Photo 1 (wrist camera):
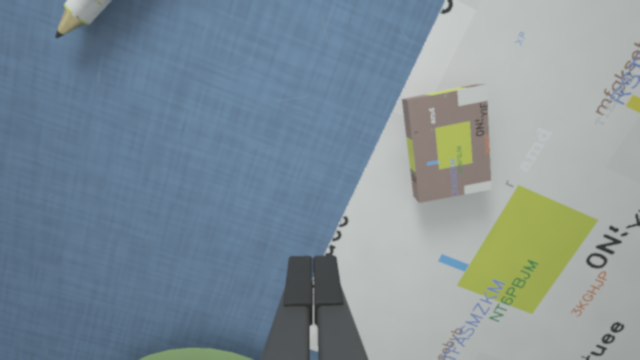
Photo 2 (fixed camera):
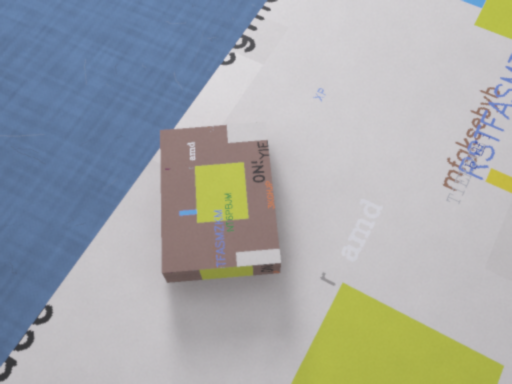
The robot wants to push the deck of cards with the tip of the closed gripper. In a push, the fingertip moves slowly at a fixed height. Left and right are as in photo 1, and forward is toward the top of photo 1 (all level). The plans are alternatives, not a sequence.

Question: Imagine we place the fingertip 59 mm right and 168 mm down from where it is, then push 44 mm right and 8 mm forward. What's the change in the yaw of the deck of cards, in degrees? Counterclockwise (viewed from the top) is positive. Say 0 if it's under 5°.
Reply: 0

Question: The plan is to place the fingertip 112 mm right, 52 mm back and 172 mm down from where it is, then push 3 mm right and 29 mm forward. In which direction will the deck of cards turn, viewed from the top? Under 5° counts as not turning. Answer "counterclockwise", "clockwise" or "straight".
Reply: straight

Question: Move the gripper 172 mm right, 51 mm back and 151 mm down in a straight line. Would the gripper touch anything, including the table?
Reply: No.

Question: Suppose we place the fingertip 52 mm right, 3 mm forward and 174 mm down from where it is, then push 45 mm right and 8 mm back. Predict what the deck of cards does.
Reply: It slides, and turns counterclockwise by about 20° (seen from above).

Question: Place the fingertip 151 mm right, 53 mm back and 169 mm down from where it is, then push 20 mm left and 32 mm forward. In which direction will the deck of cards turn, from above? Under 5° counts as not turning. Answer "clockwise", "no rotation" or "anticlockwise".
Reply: no rotation

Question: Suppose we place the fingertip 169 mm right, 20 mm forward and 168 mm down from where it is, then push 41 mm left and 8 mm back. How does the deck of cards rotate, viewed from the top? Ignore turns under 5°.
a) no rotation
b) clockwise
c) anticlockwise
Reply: a

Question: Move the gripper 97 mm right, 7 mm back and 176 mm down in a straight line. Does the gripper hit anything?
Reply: Yes
